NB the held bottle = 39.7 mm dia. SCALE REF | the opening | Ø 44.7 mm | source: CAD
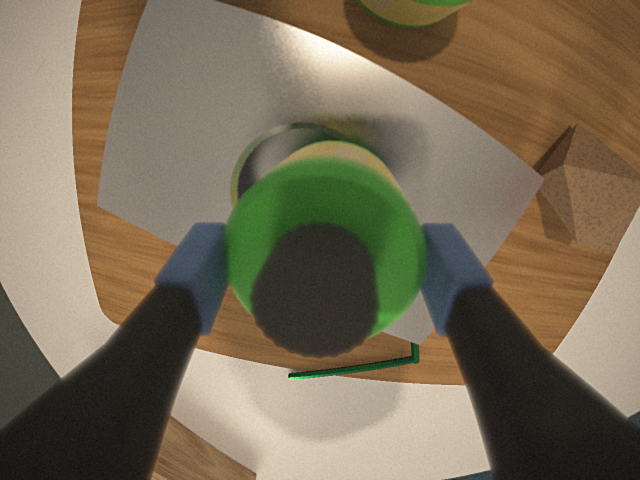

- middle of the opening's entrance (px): [302, 198]
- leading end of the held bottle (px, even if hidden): [333, 205]
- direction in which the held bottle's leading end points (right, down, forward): [0.10, -0.40, 0.91]
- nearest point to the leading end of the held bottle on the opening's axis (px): [300, 204]
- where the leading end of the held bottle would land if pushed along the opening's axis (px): [333, 199]
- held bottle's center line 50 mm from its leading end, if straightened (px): [330, 314]
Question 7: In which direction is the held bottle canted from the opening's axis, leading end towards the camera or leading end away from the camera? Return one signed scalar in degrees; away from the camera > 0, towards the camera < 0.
3
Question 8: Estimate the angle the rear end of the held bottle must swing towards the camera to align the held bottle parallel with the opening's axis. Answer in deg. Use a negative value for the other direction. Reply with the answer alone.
-3
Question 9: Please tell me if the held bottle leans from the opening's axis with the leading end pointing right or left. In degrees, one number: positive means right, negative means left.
3
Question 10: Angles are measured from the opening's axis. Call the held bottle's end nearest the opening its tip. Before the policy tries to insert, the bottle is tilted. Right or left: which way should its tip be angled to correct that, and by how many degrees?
Left, 3 degrees
